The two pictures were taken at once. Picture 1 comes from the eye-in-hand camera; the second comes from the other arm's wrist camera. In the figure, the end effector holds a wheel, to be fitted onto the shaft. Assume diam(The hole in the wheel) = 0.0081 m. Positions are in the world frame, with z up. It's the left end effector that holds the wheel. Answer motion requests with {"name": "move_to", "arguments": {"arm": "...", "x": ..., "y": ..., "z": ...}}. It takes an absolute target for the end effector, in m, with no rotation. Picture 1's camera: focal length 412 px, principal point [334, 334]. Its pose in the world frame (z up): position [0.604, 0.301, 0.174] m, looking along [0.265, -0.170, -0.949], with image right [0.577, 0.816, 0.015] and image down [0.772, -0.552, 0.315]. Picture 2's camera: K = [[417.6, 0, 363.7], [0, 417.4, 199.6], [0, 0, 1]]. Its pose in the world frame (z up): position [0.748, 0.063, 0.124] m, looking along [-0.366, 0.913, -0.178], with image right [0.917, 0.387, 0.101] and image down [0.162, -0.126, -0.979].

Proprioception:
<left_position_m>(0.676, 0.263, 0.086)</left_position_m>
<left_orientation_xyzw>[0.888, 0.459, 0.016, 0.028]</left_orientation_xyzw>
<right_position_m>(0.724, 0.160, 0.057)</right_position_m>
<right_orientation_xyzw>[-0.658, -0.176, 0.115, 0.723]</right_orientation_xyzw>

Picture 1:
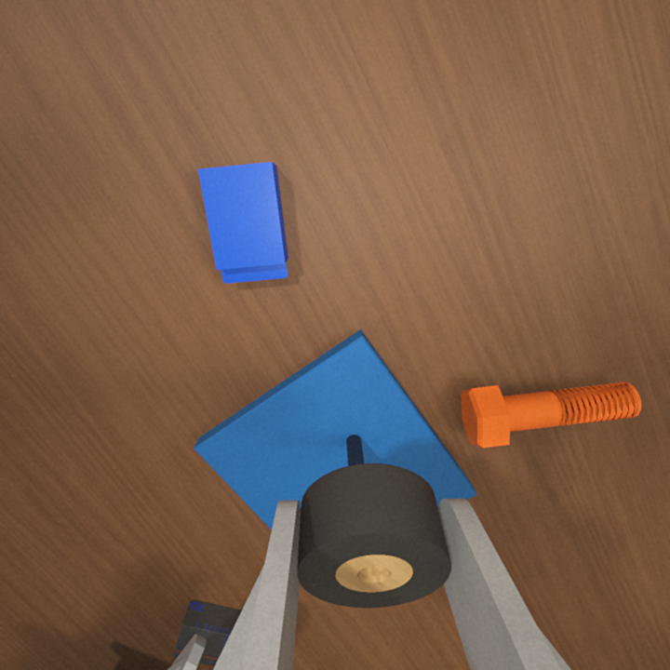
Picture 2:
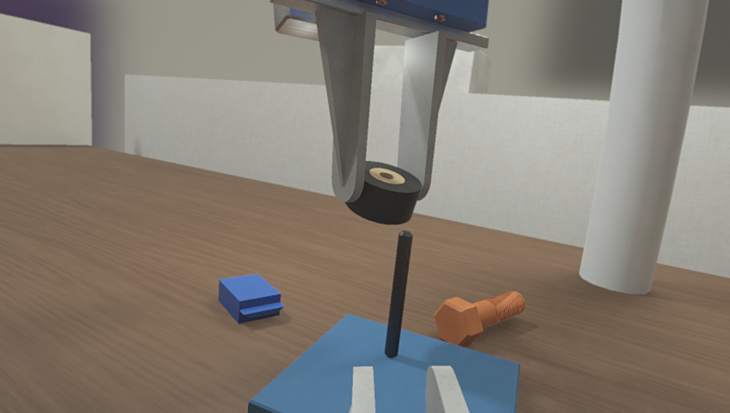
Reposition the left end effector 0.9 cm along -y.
{"name": "move_to", "arguments": {"arm": "left", "x": 0.676, "y": 0.254, "z": 0.086}}
